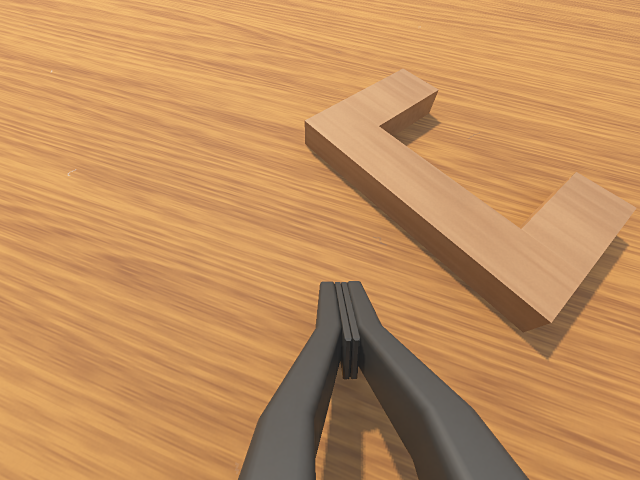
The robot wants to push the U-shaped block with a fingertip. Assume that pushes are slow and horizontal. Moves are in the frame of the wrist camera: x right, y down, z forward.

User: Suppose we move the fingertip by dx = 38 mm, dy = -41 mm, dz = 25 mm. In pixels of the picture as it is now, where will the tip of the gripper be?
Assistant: (427, 187)

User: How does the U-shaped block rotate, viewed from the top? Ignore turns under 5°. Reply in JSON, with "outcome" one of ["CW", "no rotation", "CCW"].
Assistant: {"outcome": "no rotation"}

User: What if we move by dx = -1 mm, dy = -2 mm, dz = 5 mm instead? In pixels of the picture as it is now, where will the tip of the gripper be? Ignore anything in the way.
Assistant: (337, 289)
